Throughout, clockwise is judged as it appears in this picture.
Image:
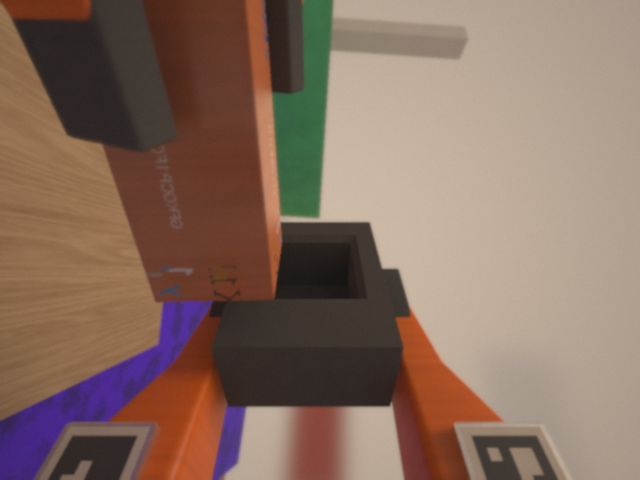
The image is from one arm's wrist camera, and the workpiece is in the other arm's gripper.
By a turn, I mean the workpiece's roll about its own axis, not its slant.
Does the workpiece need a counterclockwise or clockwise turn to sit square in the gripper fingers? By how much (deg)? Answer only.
Clockwise, 27.3°
